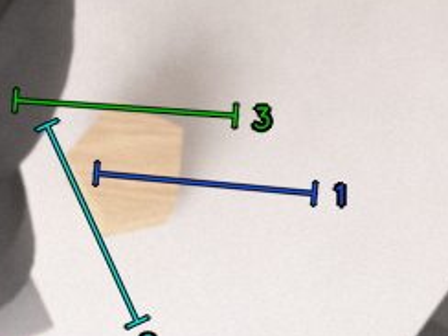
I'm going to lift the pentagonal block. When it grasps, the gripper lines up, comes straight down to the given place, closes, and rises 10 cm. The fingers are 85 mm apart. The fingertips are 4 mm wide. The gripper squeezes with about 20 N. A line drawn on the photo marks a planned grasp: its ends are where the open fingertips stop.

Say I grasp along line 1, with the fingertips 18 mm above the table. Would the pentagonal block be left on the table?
Yes.
